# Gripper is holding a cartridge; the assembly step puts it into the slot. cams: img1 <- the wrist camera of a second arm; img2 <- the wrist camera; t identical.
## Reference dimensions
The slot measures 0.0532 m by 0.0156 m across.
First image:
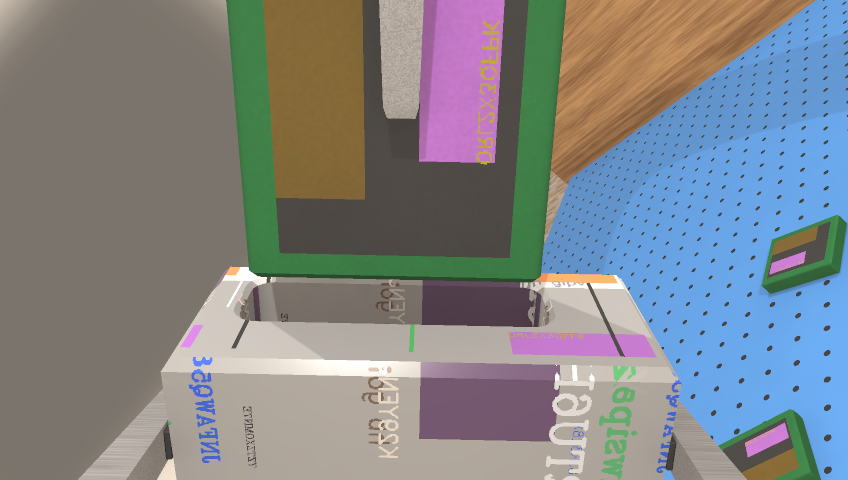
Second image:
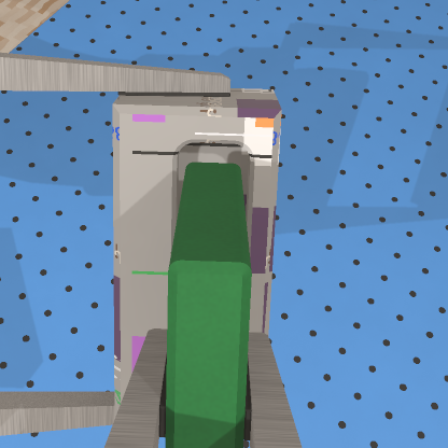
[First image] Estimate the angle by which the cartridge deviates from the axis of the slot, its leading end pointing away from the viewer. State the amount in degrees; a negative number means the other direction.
0
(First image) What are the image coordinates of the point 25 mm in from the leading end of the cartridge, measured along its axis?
[396, 126]
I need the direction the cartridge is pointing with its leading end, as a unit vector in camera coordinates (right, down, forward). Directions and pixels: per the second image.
[0.03, -0.28, 0.96]
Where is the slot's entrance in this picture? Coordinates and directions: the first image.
[395, 299]
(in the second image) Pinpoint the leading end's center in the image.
[209, 272]
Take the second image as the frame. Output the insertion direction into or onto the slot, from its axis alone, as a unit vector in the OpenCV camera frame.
[0.03, -0.28, 0.96]
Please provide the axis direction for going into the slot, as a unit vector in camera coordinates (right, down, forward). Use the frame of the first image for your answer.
[-0.02, 0.92, 0.38]
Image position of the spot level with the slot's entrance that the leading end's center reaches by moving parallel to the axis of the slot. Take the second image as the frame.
[210, 261]
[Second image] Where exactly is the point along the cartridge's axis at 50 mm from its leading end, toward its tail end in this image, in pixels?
[205, 403]
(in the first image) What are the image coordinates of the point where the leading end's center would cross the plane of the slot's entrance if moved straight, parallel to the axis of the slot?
[395, 299]
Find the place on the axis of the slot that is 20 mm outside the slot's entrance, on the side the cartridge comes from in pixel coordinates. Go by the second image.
[209, 300]
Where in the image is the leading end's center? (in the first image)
[396, 268]
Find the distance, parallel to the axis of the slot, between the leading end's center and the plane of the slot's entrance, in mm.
6.1 mm
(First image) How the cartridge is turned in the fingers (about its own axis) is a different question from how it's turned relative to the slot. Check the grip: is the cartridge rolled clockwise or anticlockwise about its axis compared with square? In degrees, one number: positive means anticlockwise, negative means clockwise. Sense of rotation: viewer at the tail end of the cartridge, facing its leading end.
0
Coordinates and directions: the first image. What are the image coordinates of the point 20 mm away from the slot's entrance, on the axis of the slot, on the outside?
[396, 192]
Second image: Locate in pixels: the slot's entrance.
[210, 261]
